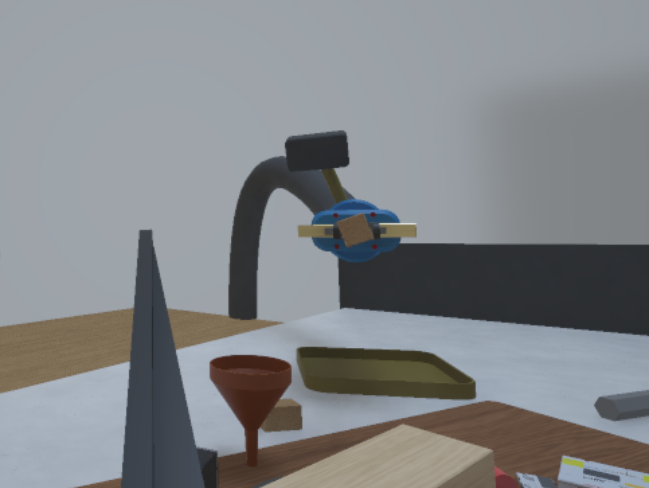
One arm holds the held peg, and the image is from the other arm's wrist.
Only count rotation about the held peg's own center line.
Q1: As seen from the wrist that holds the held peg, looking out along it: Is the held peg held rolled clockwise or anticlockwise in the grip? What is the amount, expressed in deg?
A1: Clockwise, 20 deg
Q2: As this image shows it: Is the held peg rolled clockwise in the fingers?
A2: No
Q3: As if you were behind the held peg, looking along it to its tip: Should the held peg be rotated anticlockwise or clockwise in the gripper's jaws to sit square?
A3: Anticlockwise
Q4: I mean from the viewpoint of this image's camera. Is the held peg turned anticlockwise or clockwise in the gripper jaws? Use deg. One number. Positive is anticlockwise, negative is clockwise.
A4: 20
